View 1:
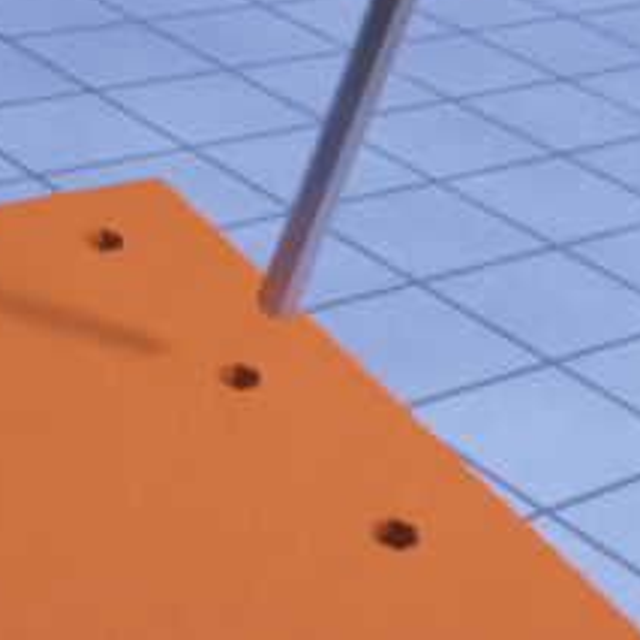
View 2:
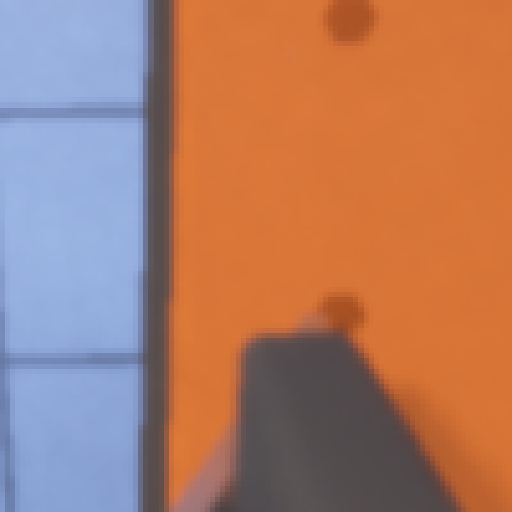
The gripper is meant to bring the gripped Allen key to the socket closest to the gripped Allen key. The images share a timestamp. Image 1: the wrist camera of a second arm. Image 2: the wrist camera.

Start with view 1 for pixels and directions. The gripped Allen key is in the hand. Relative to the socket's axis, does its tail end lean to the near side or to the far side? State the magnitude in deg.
9° to the far side
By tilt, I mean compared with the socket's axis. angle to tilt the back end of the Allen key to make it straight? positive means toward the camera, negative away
+9°
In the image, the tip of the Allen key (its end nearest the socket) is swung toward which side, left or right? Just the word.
left
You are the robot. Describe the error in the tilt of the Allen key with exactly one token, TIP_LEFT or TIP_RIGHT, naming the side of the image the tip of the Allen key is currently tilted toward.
TIP_LEFT
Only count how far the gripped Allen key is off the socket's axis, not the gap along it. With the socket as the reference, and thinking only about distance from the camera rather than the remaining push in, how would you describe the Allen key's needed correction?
Closer to the camera
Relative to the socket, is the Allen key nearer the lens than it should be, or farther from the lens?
Farther
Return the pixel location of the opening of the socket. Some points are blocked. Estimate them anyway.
(238, 376)
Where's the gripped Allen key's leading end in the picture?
(274, 309)
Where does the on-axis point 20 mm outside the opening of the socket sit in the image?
(272, 194)
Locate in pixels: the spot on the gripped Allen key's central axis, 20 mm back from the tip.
(347, 118)
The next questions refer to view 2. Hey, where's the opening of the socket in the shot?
(340, 316)
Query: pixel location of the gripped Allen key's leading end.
(315, 335)
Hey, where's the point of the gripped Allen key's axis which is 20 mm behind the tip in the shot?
(268, 411)
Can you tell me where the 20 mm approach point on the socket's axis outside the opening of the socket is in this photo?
(359, 384)
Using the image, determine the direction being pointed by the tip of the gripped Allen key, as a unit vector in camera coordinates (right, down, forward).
[0.31, -0.15, 0.94]
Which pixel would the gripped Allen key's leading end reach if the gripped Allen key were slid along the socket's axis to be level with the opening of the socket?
(310, 313)
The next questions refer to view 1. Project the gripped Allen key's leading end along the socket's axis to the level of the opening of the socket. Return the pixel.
(262, 372)
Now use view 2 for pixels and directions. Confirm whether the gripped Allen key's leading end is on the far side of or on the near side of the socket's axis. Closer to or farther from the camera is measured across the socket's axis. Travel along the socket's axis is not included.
near side
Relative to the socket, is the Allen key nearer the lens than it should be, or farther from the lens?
Nearer
